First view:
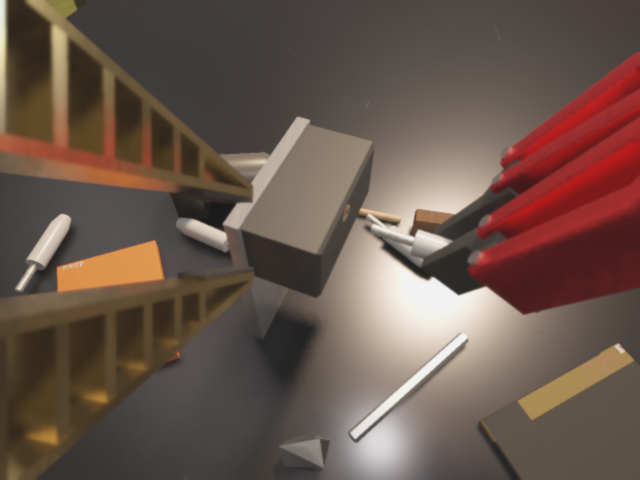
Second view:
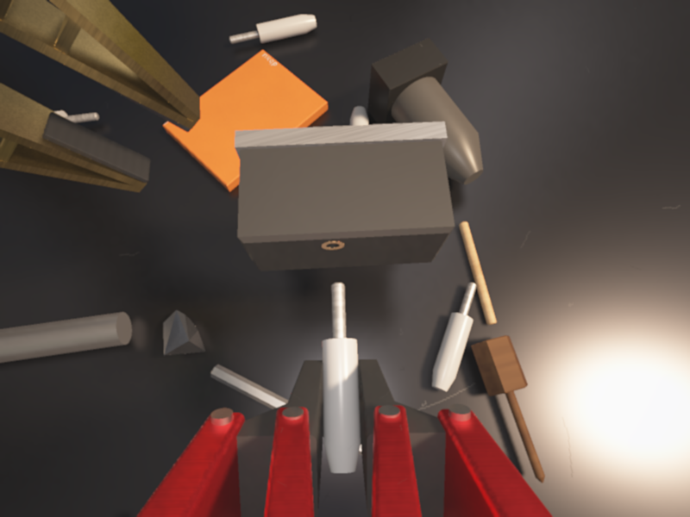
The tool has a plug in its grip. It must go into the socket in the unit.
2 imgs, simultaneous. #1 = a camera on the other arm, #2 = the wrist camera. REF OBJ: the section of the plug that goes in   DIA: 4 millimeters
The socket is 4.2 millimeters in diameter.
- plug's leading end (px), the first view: (371, 228)
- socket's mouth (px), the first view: (346, 212)
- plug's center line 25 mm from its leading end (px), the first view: (431, 248)
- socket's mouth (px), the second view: (332, 245)
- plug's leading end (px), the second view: (337, 283)
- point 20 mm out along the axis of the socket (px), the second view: (336, 308)
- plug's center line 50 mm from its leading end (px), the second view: (342, 456)
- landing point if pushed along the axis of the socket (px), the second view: (336, 251)
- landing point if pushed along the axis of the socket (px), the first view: (346, 220)

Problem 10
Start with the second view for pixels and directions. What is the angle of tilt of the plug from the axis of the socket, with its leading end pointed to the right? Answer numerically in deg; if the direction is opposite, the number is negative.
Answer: 1

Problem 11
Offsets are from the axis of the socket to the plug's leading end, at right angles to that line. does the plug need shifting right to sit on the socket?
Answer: no

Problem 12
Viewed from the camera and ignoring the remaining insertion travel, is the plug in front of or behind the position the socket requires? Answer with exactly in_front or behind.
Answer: behind

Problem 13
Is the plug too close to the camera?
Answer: No.

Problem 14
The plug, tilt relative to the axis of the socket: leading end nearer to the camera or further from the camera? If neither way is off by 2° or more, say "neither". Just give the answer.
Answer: neither

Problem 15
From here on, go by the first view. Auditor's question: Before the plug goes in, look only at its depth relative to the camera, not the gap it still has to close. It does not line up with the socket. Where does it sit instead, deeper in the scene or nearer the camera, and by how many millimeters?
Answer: Deeper in the scene, 5.2 mm

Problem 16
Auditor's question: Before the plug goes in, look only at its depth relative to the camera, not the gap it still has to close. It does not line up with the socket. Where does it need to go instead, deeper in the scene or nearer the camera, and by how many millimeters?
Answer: Nearer the camera, 5.2 mm
